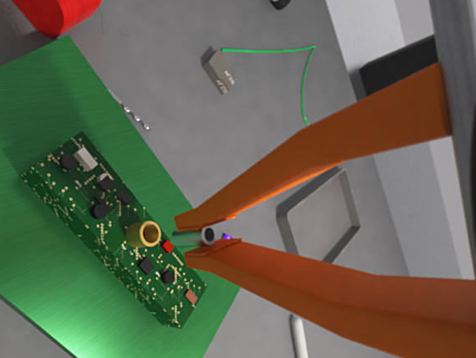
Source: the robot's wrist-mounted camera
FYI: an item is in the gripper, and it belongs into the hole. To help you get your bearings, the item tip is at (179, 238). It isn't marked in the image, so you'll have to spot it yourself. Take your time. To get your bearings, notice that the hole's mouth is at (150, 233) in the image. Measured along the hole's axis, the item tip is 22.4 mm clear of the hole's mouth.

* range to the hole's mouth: 18.6 cm
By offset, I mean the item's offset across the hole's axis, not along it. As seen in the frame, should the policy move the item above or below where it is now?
Above
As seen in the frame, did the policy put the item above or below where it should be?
Below
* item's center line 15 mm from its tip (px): (199, 235)
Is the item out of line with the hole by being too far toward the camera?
No
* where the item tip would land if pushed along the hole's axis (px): (153, 240)
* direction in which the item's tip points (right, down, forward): [-0.70, 0.10, 0.71]
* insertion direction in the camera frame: [-0.70, 0.10, 0.71]
